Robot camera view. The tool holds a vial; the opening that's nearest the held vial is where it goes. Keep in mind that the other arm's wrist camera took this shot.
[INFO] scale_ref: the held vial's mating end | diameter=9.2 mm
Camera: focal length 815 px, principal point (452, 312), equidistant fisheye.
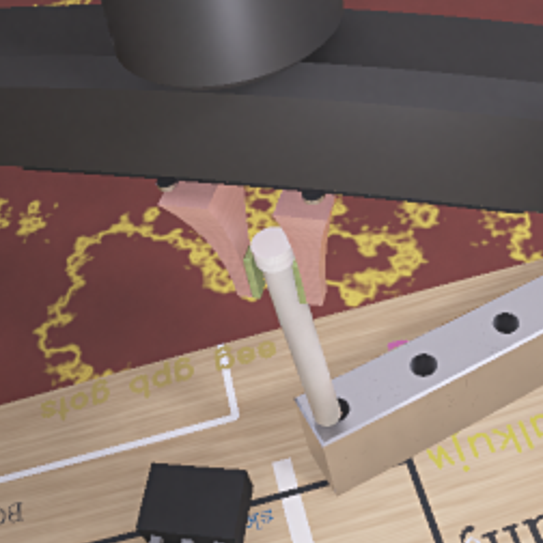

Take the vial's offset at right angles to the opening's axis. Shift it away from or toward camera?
Away
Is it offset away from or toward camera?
Toward
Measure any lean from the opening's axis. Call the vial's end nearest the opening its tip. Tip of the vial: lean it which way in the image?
Left
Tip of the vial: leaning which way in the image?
Right
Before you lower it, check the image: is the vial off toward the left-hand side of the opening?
Yes
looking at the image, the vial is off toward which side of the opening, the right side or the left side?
the left side
